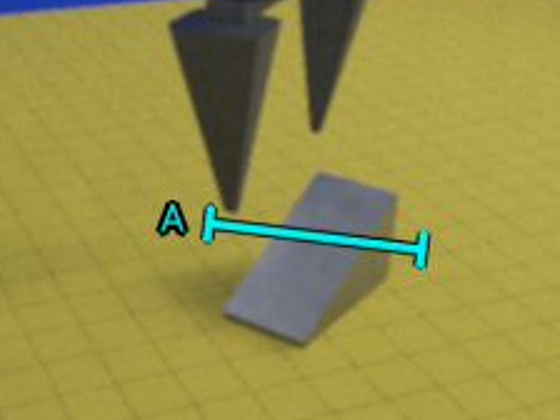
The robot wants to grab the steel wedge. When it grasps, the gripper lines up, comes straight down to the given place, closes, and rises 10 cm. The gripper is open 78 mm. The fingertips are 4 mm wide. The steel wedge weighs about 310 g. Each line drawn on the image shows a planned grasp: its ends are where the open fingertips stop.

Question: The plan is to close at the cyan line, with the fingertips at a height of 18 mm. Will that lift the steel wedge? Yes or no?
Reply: Yes
